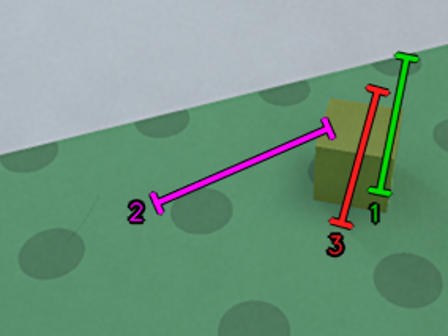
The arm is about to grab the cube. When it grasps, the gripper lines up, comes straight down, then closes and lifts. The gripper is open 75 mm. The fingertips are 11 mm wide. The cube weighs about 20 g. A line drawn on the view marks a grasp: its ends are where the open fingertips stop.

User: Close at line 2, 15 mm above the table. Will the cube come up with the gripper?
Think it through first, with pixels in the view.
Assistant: Open fingertips: (156, 203) and (328, 128)
Way in: a finger hits the cube at (334, 99).
Answer: No
